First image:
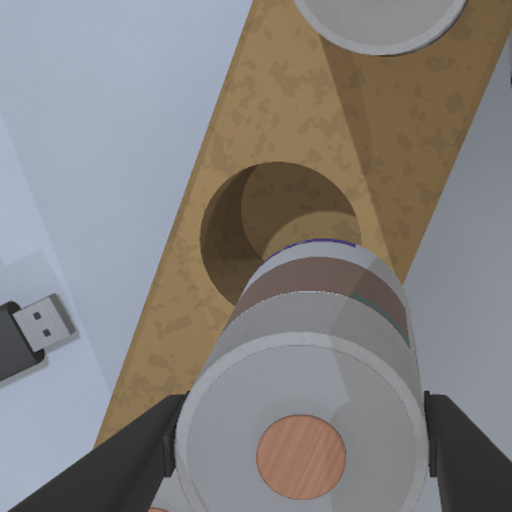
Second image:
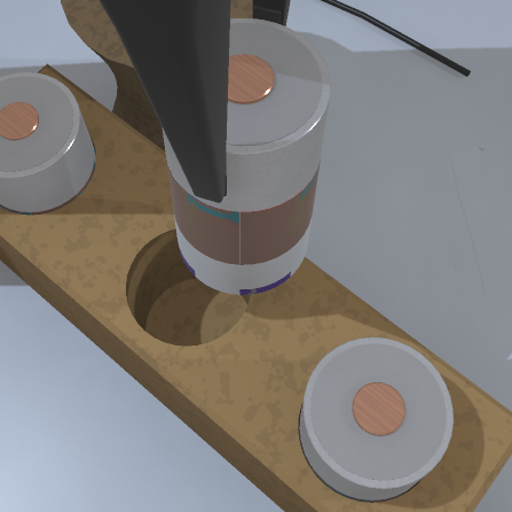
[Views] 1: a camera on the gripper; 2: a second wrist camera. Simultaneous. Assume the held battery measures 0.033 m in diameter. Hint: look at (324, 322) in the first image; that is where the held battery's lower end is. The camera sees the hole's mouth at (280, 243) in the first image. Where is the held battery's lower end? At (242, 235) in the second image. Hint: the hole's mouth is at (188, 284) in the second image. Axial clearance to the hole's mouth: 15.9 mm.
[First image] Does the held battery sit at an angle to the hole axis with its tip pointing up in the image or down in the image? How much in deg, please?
0°

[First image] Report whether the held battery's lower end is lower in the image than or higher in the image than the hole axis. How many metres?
Lower, 0.0120 m

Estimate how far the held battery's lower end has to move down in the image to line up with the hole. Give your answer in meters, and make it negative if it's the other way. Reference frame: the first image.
-0.0120

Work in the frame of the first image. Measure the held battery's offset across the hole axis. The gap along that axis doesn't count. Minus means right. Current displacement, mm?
-11.2 mm

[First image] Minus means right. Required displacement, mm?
11.2 mm

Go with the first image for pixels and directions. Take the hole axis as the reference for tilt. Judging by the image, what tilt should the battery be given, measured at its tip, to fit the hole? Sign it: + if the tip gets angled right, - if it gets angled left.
5°

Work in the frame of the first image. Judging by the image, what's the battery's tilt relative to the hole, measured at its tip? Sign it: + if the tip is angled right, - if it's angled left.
-5°
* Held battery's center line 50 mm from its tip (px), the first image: (307, 422)
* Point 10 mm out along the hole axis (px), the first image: (271, 253)
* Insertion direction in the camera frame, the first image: [0.08, -0.21, 0.97]
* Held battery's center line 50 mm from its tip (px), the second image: (243, 116)
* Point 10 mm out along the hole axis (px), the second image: (185, 270)
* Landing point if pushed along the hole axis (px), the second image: (244, 259)
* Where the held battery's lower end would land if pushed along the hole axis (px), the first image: (334, 301)

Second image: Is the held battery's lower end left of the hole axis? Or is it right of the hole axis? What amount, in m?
Right, 0.0158 m

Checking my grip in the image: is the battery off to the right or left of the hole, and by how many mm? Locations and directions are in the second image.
Right, 15.8 mm
